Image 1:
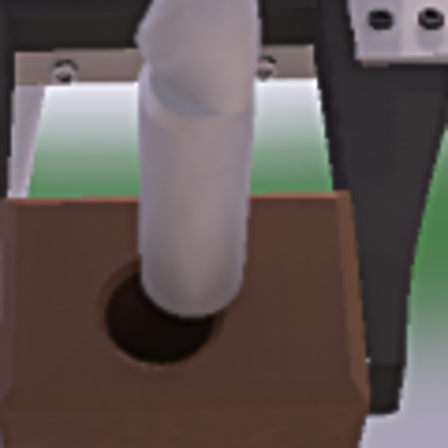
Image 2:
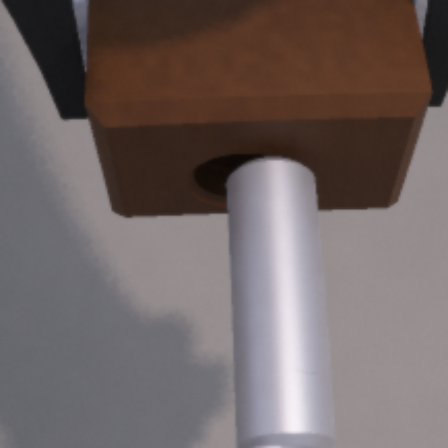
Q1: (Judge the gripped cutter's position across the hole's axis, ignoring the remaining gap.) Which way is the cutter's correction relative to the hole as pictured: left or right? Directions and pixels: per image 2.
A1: Left

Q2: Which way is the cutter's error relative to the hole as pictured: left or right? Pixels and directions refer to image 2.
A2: Right

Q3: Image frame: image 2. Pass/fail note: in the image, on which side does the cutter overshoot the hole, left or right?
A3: Right

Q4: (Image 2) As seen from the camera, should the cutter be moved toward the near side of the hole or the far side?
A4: far
